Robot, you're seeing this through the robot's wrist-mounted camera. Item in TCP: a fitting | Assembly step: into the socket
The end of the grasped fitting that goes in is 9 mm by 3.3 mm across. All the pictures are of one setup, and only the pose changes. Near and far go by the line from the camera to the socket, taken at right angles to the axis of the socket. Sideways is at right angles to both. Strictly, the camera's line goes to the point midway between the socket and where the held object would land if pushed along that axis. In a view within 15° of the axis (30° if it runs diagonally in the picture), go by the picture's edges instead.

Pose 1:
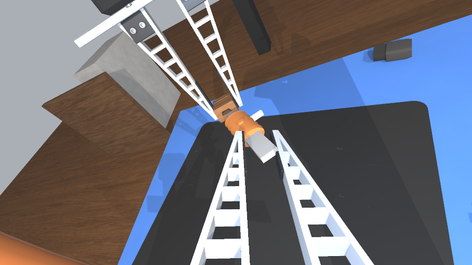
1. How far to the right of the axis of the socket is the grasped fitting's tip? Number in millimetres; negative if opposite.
3
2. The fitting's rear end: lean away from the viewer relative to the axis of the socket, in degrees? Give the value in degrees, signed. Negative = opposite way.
-3.4
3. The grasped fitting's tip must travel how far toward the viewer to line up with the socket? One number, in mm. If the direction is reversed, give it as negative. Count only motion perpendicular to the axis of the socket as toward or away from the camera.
-3
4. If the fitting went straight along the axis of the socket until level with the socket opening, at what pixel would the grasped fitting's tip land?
(229, 108)

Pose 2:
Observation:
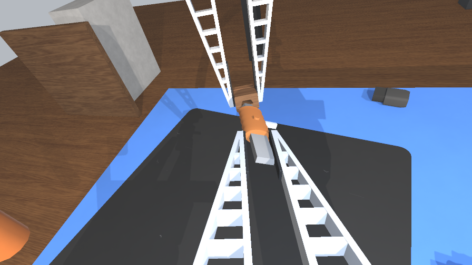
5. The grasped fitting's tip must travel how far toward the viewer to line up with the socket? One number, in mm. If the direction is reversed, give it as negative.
1
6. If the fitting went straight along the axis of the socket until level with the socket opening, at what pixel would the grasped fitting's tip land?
(247, 104)

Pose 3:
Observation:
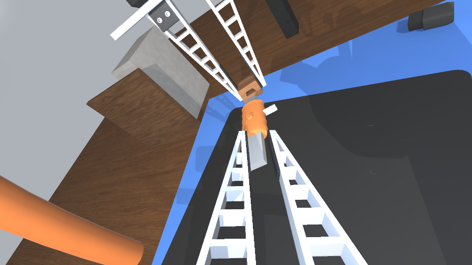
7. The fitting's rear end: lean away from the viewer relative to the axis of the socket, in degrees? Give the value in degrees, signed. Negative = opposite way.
6.1
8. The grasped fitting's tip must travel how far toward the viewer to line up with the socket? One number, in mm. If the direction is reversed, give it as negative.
-4
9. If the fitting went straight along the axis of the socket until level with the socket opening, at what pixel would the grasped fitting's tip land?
(250, 88)

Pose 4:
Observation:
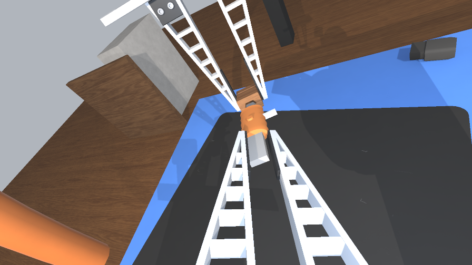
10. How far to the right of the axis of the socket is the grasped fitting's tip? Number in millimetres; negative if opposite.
0
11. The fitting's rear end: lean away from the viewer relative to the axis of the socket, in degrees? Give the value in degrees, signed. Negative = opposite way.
0.0
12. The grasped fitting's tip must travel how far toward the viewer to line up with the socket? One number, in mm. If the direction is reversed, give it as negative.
0
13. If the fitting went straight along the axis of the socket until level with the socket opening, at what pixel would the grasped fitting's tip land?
(250, 103)

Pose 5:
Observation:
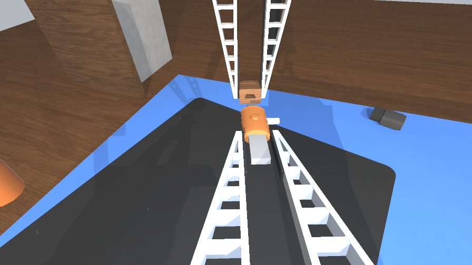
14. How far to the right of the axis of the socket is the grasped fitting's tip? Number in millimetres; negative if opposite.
0
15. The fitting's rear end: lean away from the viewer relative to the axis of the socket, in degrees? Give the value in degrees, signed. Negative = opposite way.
0.0
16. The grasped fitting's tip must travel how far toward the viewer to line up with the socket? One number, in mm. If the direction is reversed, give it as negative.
0
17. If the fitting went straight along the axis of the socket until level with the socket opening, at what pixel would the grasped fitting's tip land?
(250, 96)

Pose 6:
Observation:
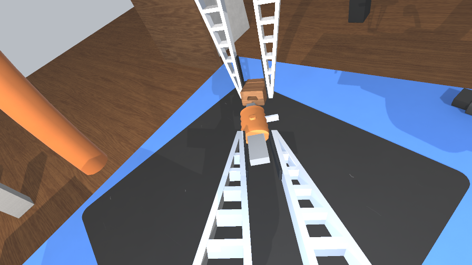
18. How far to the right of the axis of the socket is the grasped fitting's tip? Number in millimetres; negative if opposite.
1
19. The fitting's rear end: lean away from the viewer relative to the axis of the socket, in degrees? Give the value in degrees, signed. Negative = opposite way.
-14.5
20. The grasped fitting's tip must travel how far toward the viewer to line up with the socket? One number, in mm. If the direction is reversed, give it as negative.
1
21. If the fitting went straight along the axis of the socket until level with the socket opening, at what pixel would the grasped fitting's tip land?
(253, 100)

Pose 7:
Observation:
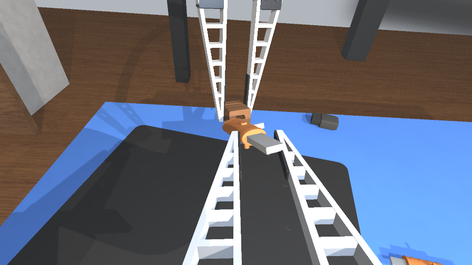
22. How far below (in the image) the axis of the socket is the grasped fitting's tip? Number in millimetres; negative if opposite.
10
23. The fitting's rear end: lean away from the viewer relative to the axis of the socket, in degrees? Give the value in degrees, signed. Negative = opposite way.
-8.8
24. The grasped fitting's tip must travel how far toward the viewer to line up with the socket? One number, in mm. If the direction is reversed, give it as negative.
-6
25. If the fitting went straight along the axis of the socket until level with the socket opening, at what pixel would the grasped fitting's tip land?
(227, 121)

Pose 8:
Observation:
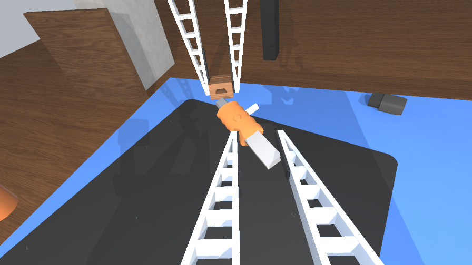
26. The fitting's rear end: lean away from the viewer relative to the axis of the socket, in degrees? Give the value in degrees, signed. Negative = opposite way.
2.8
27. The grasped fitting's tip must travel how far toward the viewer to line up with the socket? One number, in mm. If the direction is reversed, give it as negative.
3
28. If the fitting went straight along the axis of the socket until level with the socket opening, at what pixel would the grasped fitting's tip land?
(220, 95)
